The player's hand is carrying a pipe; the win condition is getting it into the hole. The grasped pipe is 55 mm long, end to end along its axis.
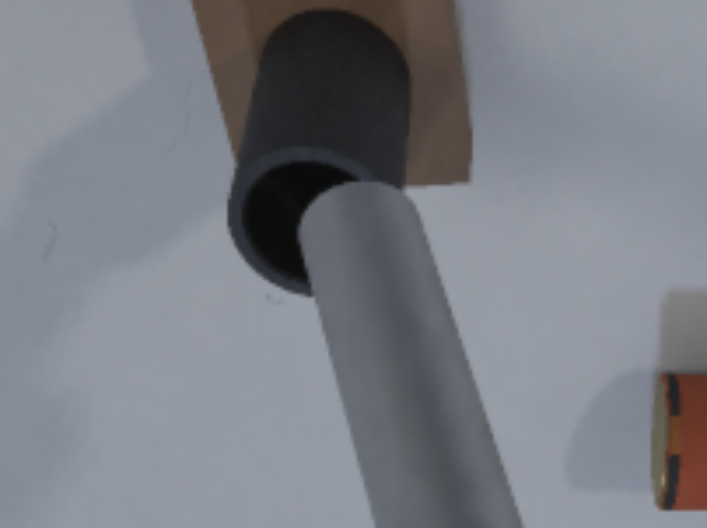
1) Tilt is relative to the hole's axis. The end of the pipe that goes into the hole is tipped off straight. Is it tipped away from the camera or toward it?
toward

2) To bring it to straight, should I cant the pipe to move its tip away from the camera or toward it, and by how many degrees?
Tip away from the camera, 5°

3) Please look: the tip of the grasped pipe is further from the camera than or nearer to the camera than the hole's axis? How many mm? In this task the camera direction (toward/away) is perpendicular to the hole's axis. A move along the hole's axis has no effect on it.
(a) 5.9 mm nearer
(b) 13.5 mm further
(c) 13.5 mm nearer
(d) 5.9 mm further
a

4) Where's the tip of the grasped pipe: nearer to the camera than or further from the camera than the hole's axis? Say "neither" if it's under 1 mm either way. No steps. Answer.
Nearer

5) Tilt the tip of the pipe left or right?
Right

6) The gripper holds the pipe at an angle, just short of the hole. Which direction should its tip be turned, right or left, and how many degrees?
Right, 15 degrees
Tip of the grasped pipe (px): (361, 231)
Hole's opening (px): (315, 225)
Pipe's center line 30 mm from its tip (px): (438, 489)
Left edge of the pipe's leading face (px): (299, 230)
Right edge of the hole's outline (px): (383, 238)
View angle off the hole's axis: 32 degrees
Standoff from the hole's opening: 8.9 mm
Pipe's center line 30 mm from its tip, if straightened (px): (336, 456)
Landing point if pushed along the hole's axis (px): (366, 178)
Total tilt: 16 degrees
